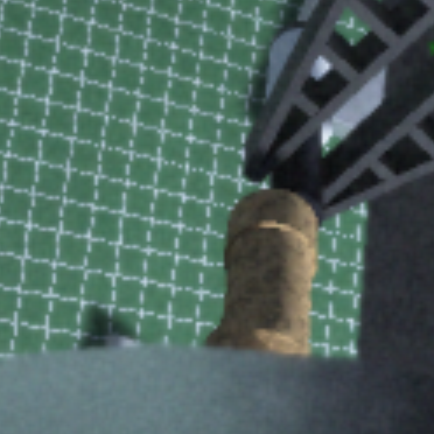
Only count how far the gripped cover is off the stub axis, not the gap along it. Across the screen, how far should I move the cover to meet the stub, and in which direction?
4.6 mm to the right
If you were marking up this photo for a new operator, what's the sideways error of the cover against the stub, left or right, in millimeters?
Left, 4.6 mm
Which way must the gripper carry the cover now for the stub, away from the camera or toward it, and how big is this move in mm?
Away from the camera, 15.2 mm.
